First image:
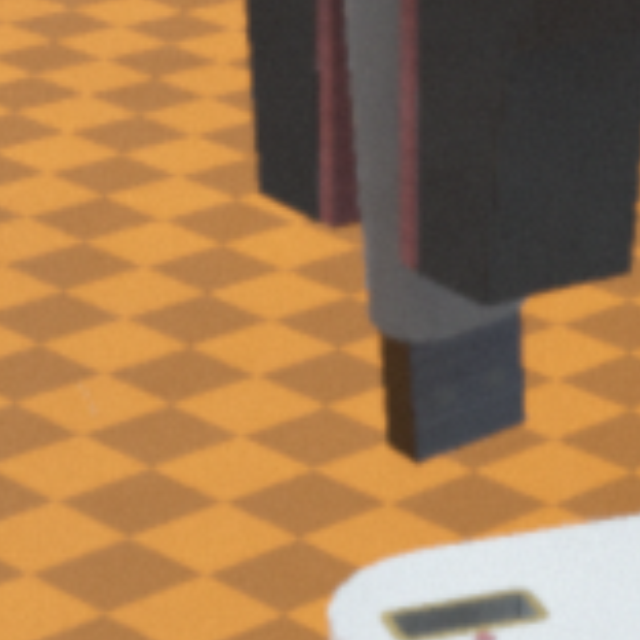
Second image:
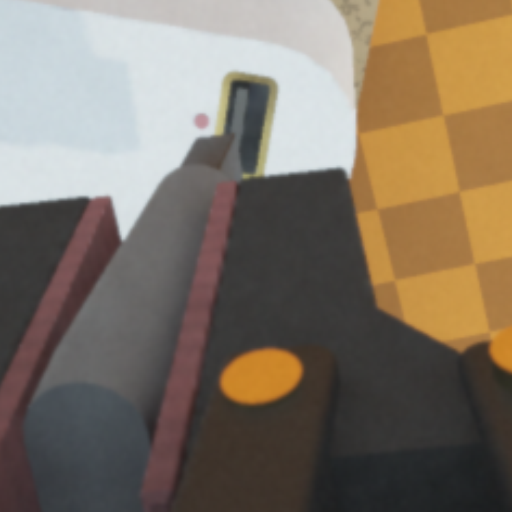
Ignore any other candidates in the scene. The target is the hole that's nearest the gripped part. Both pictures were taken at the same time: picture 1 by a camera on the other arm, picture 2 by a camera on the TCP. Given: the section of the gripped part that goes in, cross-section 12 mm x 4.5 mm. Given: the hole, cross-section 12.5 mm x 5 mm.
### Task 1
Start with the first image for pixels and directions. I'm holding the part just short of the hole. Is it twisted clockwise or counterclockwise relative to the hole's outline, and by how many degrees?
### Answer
Counterclockwise, 18 degrees.
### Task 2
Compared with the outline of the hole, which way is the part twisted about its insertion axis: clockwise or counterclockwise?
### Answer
It's twisted counterclockwise.
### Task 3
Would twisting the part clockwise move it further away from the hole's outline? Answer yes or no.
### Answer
No
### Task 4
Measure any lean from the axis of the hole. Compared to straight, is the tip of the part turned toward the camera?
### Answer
No
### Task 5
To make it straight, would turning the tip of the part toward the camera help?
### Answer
Yes
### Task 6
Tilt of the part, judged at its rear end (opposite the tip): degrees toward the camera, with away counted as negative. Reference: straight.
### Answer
5°
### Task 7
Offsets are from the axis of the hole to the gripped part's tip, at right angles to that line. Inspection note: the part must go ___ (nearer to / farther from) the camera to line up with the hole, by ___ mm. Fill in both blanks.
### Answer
Farther from, 1 mm
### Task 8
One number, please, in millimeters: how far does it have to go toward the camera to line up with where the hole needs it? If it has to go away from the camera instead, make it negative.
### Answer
-1 mm
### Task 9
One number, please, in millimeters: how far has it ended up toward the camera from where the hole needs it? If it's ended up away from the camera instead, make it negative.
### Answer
+1 mm
